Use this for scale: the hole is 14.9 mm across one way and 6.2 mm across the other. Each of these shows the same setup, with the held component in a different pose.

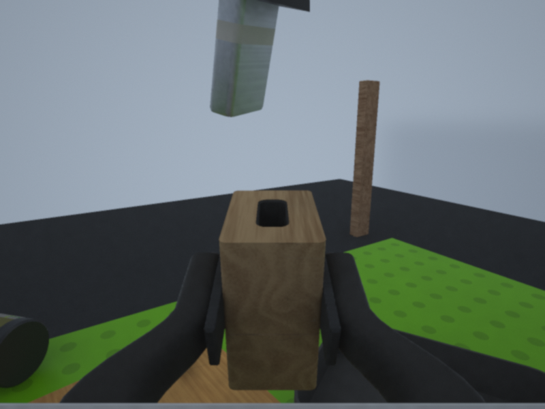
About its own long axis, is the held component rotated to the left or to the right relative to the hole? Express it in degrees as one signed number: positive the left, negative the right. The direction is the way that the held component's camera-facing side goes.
28

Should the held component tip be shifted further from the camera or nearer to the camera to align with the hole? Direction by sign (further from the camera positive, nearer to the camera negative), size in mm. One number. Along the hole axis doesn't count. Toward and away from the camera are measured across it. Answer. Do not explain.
-5

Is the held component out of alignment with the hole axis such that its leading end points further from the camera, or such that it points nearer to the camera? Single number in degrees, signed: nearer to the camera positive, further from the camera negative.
-7
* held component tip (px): (237, 109)
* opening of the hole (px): (272, 211)

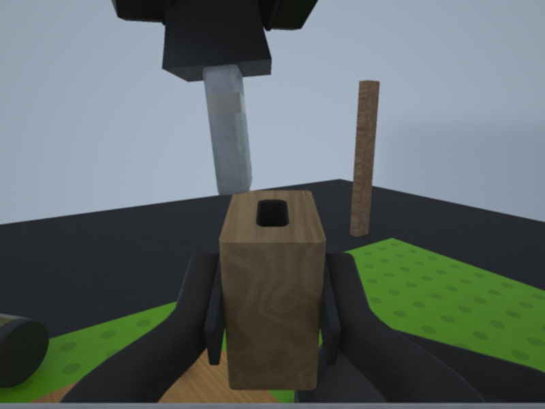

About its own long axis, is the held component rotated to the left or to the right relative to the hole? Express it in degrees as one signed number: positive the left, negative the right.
-1

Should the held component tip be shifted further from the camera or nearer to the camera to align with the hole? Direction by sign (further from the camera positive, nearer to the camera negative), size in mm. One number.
9

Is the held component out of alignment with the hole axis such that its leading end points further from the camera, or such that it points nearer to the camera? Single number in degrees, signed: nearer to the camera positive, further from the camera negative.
9
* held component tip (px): (236, 187)
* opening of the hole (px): (272, 211)

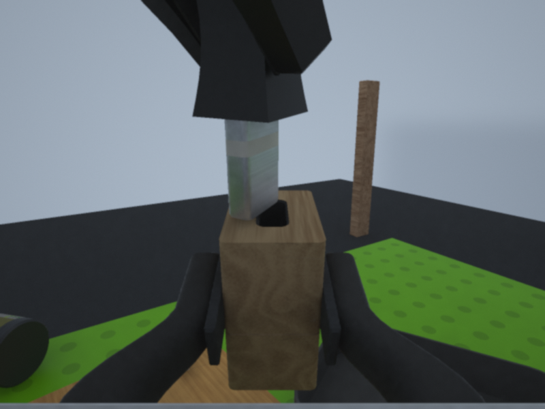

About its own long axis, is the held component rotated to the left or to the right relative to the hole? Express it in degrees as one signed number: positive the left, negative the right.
28

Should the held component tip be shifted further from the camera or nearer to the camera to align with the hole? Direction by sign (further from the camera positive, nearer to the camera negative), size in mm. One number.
0

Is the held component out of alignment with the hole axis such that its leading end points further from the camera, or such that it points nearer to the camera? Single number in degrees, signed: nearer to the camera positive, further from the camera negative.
0

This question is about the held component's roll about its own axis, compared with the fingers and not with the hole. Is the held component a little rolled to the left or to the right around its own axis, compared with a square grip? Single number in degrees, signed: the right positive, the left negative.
22
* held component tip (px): (255, 208)
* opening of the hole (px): (272, 211)

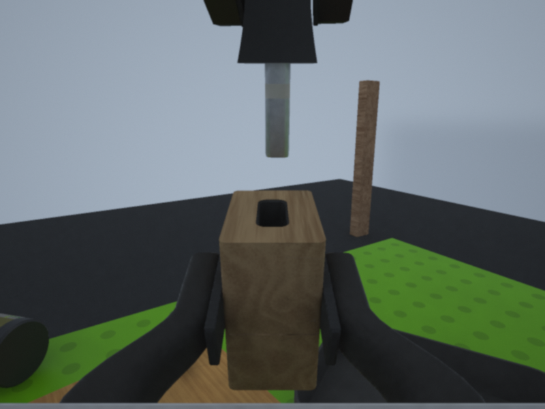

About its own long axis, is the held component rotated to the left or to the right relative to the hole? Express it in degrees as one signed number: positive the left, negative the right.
3

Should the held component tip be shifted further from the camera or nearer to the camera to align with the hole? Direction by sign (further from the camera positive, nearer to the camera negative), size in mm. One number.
-15

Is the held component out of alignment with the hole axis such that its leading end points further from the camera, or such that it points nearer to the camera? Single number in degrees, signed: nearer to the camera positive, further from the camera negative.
0
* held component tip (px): (277, 151)
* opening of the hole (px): (272, 211)

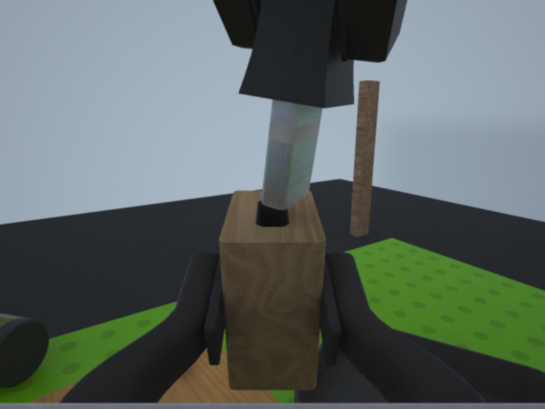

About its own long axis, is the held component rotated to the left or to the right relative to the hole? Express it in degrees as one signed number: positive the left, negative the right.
28

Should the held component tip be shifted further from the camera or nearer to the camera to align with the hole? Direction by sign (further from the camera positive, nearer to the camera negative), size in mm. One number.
2

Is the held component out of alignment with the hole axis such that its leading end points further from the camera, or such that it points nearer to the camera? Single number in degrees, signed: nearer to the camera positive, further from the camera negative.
0
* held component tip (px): (285, 198)
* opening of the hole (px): (272, 211)

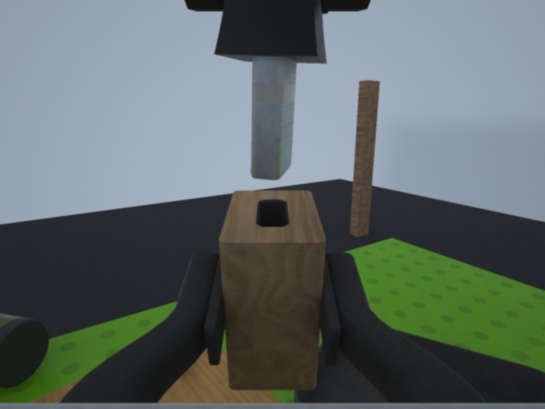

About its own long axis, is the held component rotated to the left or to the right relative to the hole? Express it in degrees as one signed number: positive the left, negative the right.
13

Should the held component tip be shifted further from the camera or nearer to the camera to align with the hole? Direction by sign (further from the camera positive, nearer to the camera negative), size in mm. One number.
5

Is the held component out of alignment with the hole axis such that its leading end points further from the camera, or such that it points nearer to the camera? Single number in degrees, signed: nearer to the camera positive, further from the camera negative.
3
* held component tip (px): (272, 171)
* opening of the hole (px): (272, 211)

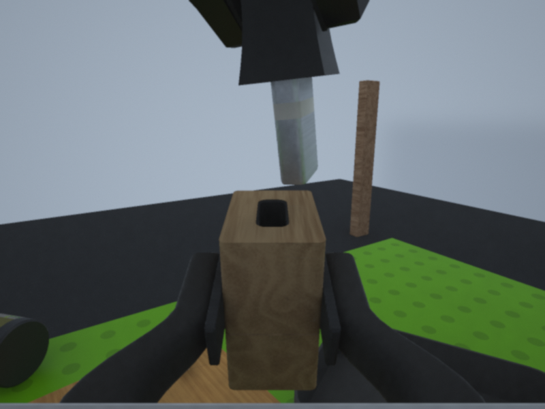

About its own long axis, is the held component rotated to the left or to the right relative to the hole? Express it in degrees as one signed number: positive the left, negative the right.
19

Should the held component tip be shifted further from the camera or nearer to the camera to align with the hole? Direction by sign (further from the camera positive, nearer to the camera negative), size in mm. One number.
-3

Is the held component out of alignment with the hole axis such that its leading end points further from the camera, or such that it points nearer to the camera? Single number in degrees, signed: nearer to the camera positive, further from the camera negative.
2
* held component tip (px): (300, 175)
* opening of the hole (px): (272, 211)

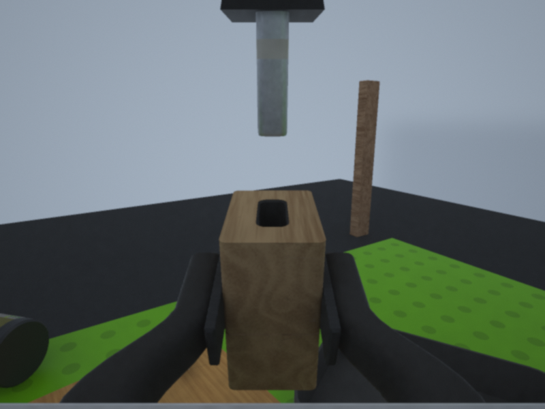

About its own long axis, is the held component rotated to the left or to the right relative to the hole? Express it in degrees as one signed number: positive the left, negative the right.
0

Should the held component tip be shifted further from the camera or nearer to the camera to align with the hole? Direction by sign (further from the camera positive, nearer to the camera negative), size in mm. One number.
0

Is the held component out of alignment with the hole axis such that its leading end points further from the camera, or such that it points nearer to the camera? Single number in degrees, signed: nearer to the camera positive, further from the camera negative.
0
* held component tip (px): (272, 130)
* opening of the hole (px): (272, 211)
